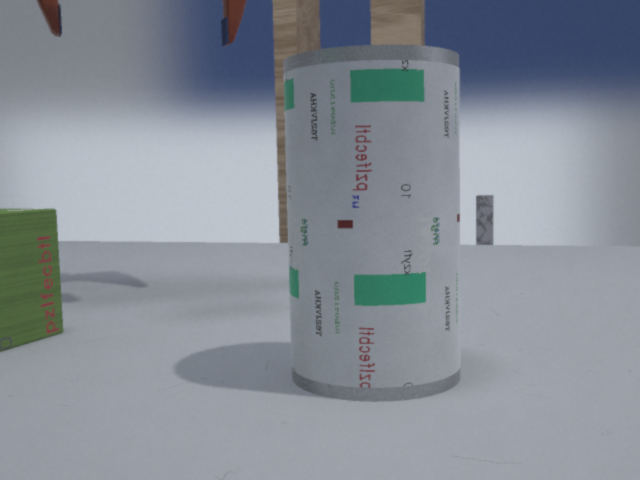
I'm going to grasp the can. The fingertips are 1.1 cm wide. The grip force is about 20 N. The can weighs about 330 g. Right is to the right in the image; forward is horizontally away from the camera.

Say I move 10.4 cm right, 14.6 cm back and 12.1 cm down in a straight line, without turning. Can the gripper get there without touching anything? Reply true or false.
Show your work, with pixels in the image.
Path of the gripper's tip: [146, 40] to [326, 268]
Height above the table: 16.2 cm to 4.1 cm
After 18.9 cm, the body of the gripper hits the can at [347, 46].
Answer: false
